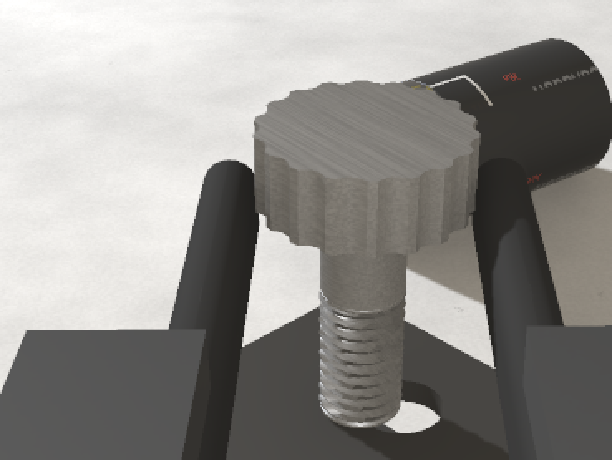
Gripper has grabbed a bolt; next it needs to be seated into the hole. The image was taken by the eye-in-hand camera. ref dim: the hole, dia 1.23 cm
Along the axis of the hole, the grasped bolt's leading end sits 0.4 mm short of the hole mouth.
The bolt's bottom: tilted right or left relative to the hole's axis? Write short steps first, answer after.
Bottom at (360, 403)
30 mm back along its center line: (364, 223)
If it were straight, that would be at (358, 220)
The difference has a component of 6.4 px right
At about 7.56 px/mm, that's 6.4 / 7.56 = 0.8 mm
Its tail end leans asin(0.8 / 30) = 2° that way, so its bottom points left
Final answer: Left
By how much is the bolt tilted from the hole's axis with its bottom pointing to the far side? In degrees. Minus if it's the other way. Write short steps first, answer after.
If it were straight, the bolt would be seen about 53° from end-on
It's seen about 51° from end-on
Its tail end leans 53 - 51 = 2° to the near side, so its bottom points to the far side
Final answer: 2
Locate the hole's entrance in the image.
(401, 406)
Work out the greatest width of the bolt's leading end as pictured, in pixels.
80
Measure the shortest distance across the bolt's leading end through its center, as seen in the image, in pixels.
51
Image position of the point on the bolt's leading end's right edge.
(400, 404)
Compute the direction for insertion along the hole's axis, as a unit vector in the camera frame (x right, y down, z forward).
[0.01, 0.89, 0.45]
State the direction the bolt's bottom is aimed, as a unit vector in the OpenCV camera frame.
[-0.02, 0.88, 0.47]
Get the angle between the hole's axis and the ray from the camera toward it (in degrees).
53
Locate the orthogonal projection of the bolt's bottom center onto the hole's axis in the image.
(401, 404)
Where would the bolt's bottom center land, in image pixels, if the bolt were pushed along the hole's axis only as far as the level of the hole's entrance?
(360, 405)
